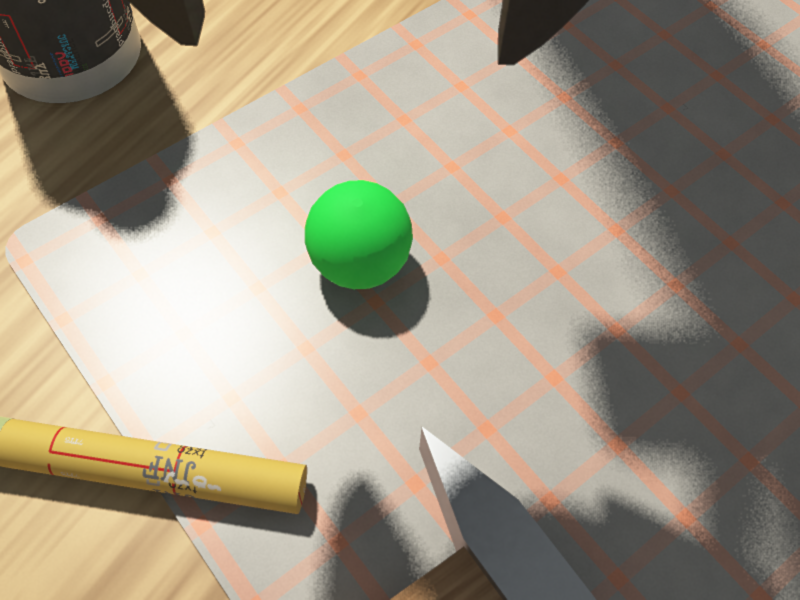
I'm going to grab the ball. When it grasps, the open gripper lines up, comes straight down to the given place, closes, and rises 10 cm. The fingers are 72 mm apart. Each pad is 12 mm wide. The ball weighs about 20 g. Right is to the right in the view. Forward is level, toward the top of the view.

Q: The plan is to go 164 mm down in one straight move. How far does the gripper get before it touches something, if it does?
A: About 134 mm
